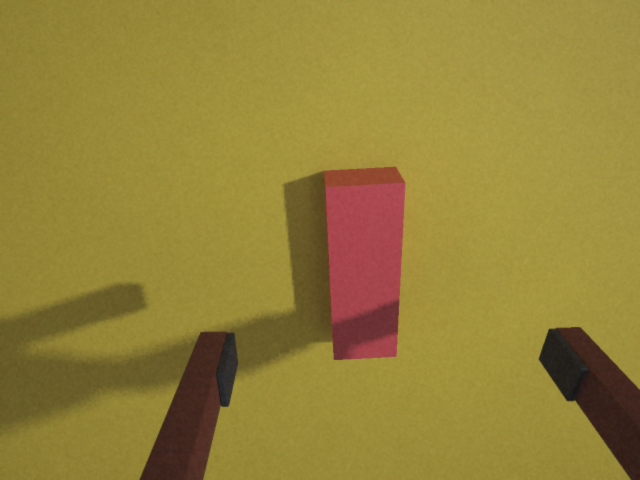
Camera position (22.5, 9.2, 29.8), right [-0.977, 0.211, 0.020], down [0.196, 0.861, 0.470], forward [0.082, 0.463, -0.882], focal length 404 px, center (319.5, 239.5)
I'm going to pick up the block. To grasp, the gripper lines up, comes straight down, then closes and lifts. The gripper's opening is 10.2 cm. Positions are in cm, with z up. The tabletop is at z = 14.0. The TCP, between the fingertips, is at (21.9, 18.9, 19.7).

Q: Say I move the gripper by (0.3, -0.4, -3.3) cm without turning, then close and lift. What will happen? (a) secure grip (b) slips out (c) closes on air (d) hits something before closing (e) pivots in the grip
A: c

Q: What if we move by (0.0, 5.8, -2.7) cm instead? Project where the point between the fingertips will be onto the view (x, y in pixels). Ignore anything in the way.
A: (396, 396)

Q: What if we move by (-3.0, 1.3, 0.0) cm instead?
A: (483, 359)

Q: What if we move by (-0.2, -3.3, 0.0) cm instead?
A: (382, 261)

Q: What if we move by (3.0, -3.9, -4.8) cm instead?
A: (283, 201)
